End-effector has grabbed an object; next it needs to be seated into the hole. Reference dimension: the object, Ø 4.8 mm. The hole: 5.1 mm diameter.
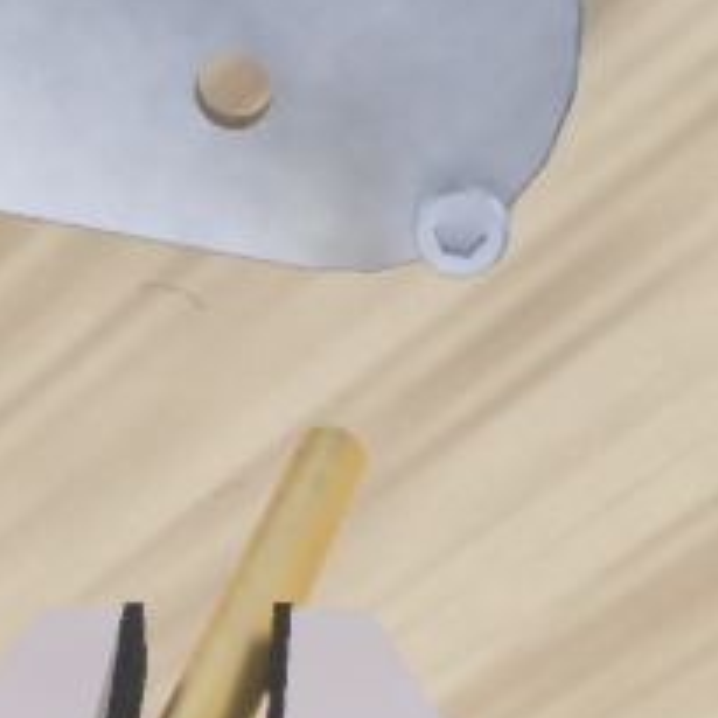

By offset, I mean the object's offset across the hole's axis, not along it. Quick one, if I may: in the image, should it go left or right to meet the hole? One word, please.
left
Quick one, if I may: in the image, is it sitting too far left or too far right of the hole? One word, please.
right
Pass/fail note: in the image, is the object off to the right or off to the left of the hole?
Off to the right
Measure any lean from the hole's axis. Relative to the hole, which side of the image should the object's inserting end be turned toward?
Left
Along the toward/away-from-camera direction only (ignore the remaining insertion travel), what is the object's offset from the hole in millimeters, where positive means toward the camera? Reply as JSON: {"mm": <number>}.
{"mm": -20}
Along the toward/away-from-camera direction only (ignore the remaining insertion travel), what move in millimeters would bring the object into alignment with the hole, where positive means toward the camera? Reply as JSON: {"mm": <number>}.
{"mm": 20}
